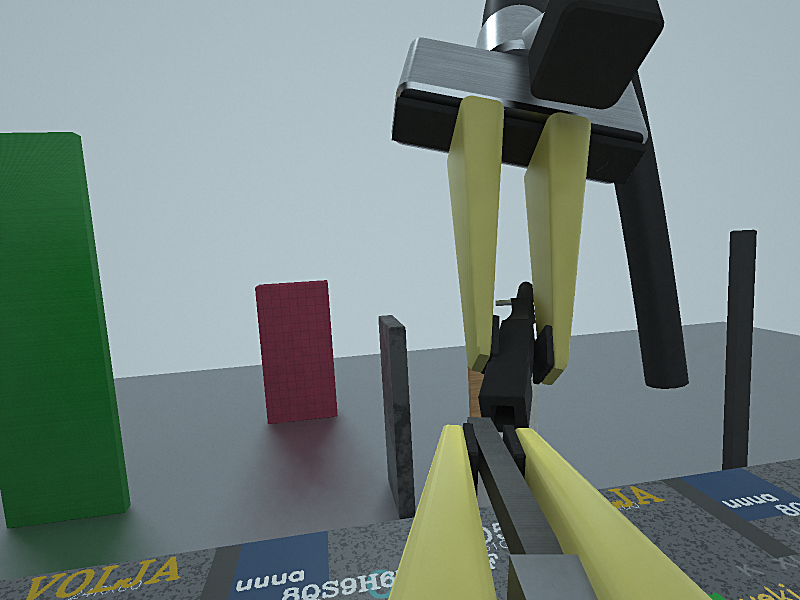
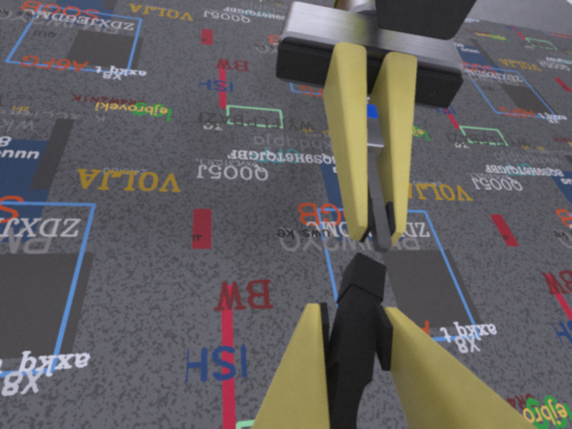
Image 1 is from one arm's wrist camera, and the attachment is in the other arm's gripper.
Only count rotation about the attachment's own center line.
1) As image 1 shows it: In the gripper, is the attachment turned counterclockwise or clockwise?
Counterclockwise
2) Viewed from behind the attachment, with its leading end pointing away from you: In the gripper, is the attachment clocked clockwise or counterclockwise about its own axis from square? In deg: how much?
Clockwise, 21.9°
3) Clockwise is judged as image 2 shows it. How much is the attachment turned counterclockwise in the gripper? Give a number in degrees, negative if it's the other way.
-21.9
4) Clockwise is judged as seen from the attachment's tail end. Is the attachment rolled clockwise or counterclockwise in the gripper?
Clockwise
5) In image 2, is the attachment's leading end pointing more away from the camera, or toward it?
Away
